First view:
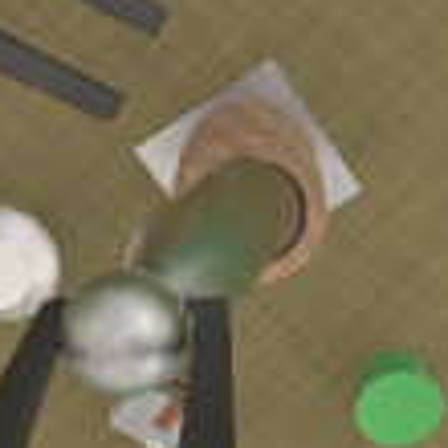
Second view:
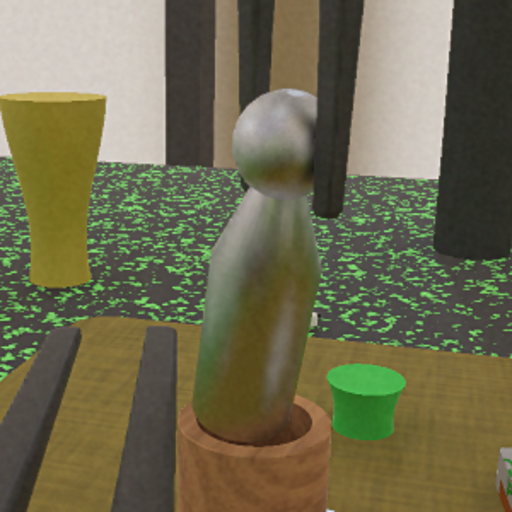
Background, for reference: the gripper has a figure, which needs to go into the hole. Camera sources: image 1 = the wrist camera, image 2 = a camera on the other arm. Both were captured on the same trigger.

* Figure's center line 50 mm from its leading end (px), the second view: [268, 247]
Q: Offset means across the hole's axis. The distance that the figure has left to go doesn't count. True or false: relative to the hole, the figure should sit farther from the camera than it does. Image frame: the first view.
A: True
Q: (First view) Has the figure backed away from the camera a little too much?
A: No
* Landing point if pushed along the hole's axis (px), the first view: [249, 200]
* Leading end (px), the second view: [241, 408]
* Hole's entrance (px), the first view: [248, 214]
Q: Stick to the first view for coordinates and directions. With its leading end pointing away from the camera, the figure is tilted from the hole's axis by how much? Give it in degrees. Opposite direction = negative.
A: +2
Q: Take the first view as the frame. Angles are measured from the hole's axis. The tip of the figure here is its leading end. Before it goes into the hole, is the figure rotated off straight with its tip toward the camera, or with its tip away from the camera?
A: It's rotated with its tip away from the camera.
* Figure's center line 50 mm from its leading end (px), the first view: [177, 279]
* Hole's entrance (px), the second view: [254, 419]
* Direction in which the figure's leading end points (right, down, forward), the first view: [0.30, -0.34, 0.89]
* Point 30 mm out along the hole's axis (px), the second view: [257, 313]
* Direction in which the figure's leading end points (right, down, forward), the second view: [-0.11, 0.83, 0.54]
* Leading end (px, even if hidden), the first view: [249, 205]
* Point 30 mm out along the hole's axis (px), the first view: [247, 262]
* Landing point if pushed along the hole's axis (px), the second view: [240, 421]
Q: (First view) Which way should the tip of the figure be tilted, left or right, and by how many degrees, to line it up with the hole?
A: Left, 17 degrees
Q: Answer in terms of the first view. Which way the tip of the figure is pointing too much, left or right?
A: It points too much to the right.
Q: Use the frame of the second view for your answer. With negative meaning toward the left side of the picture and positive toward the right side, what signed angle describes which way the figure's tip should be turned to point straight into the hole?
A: +6°
